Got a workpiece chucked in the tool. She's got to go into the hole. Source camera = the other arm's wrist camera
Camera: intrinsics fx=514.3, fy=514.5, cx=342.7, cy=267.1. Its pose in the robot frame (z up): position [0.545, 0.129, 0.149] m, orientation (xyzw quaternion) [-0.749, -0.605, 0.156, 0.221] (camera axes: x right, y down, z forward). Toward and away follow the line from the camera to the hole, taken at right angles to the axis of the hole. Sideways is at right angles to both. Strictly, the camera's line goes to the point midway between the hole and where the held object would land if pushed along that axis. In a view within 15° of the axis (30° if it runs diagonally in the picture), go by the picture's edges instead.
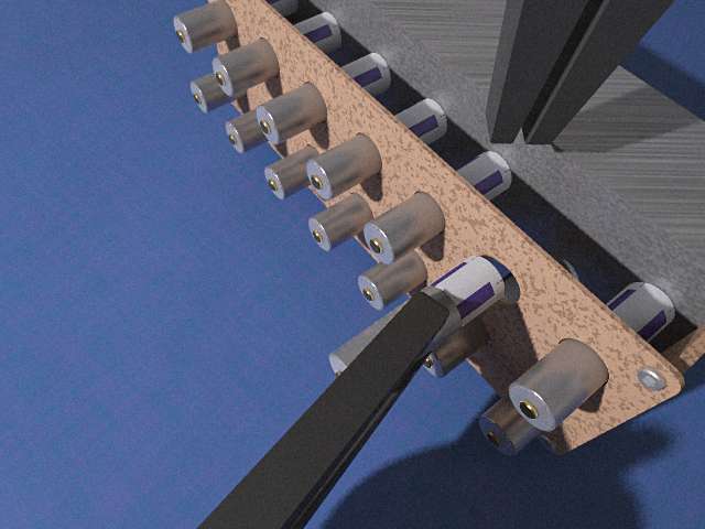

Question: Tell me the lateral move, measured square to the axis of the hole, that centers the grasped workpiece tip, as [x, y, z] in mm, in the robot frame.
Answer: [2.5, 1.1, -2.4]

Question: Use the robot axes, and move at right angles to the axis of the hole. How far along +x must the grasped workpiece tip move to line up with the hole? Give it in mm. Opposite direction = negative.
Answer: 2.5

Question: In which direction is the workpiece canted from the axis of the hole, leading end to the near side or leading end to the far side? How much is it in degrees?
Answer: 0.0 degrees

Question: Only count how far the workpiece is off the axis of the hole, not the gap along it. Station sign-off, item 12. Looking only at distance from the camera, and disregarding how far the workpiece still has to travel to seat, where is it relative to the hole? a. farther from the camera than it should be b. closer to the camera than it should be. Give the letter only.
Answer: b

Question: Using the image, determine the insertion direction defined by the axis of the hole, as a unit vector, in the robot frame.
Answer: [-0.41, 0.91, 0.00]

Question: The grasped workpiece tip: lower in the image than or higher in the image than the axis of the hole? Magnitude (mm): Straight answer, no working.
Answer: higher, 3.3 mm

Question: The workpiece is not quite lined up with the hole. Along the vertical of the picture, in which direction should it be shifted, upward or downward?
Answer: Downward

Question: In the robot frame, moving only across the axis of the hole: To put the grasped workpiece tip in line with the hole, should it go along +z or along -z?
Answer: -z
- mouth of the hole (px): (499, 281)
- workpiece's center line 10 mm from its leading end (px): (460, 295)
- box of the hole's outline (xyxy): [479, 258, 520, 303]
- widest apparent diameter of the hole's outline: 54 px
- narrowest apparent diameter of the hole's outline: 29 px
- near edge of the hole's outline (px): (511, 272)
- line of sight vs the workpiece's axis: 58.0 degrees
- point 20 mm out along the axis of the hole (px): (448, 318)
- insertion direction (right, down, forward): [0.80, -0.50, 0.34]
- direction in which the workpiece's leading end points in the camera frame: [0.80, -0.50, 0.34]
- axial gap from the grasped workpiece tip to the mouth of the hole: 3.5 mm
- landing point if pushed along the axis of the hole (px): (494, 270)
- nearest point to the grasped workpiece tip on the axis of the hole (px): (490, 287)
